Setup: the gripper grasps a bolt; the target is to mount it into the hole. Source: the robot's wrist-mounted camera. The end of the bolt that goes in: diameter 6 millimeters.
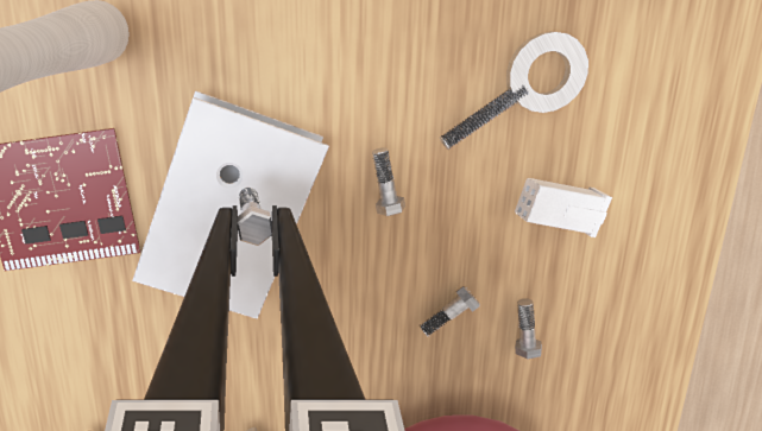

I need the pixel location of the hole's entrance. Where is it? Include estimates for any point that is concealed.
(229, 175)
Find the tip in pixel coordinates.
(248, 195)
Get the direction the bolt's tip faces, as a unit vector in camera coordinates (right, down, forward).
[-0.09, -0.42, 0.90]
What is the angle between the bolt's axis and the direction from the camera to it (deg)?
23°
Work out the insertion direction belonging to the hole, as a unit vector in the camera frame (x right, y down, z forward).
[-0.04, -0.34, 0.94]
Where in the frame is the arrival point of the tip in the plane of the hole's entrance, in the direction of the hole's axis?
(246, 176)
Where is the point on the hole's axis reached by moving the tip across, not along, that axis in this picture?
(229, 194)
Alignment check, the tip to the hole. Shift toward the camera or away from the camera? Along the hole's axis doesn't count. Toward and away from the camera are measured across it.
Toward
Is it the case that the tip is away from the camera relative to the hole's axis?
Yes
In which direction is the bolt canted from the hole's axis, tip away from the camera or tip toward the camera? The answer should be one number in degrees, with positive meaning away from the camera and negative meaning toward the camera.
-5
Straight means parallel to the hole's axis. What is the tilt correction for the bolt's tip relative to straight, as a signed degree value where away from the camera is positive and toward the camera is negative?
+5°
